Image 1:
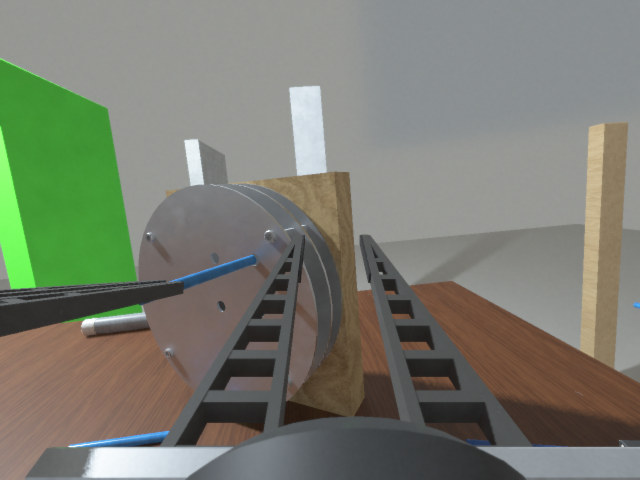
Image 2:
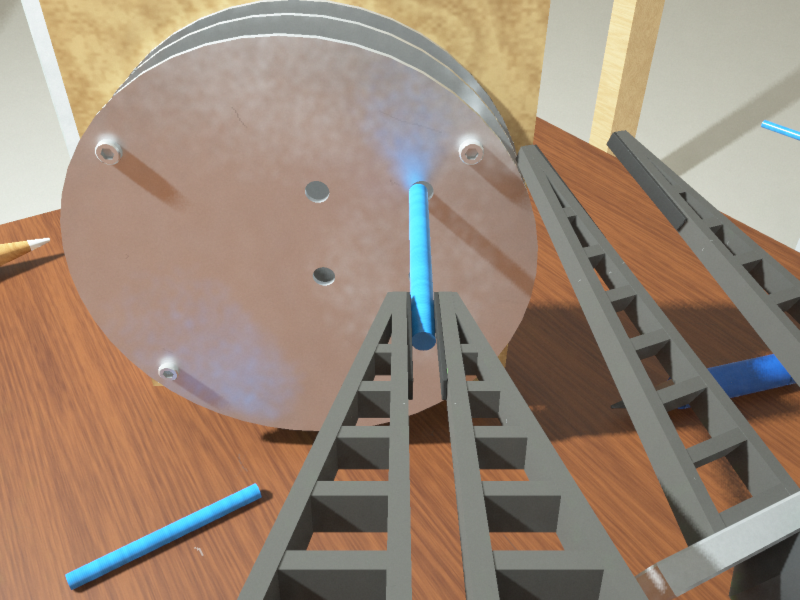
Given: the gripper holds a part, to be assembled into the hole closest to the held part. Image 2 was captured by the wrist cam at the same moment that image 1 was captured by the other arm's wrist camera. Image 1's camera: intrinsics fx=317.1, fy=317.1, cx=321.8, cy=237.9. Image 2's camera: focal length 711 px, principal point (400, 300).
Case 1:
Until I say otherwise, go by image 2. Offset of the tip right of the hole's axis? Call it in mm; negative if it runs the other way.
-1

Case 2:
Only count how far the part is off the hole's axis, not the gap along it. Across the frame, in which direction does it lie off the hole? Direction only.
left

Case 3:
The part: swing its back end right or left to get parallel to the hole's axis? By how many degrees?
0°
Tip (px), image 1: (252, 259)
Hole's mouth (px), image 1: (254, 259)
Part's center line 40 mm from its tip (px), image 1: (193, 280)
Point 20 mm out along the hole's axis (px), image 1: (227, 268)
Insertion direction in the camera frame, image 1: [0.46, -0.17, 0.87]
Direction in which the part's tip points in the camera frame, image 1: [0.46, -0.17, 0.87]
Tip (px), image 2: (418, 192)
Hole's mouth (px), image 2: (421, 191)
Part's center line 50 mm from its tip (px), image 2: (422, 300)
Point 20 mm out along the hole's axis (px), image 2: (423, 229)
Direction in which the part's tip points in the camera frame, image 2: [0.00, -0.61, 0.79]
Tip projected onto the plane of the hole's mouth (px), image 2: (418, 191)
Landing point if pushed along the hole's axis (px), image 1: (252, 259)
